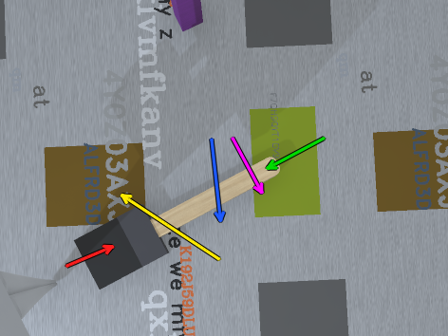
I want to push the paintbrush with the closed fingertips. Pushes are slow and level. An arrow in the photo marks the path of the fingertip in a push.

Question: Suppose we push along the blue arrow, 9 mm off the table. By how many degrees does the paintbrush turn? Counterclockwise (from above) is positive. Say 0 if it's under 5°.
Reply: -19

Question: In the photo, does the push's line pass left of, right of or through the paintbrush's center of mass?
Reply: Right of it

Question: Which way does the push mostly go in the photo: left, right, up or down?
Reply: down

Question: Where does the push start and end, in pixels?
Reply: From [211, 139] to [220, 220]
